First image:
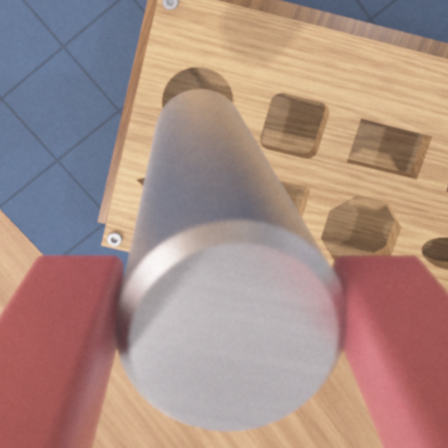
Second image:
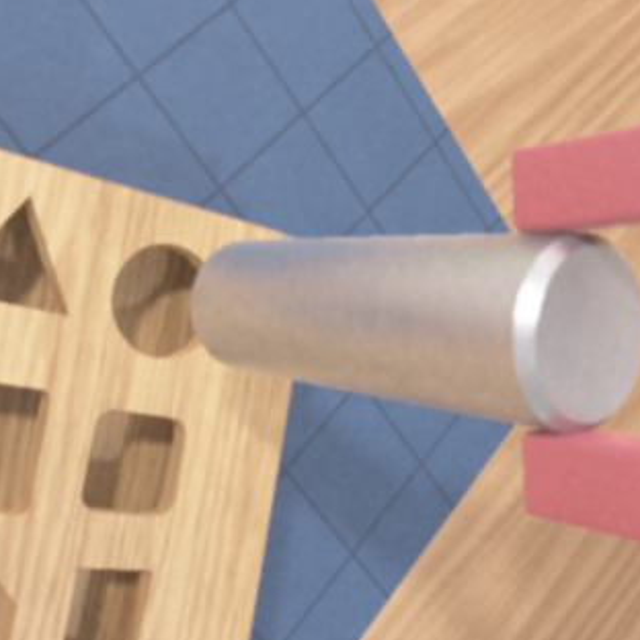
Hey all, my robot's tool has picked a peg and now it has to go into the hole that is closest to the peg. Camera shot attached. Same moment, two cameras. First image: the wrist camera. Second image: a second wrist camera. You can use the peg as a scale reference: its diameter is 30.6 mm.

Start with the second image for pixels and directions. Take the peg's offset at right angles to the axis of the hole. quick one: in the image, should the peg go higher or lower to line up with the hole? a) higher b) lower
a
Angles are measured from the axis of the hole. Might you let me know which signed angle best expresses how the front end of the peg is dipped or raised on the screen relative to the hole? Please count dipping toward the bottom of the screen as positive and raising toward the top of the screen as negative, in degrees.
-2.9°
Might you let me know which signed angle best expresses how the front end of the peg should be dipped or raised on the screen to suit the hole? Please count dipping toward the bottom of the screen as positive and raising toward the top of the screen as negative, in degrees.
+2.9°
